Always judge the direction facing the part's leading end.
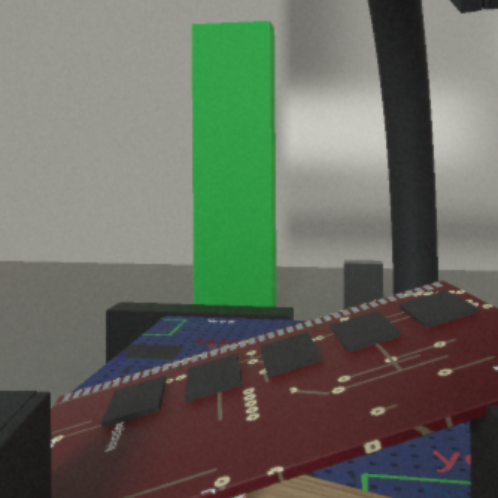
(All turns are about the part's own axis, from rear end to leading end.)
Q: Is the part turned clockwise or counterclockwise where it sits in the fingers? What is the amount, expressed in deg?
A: Clockwise, 15 degrees
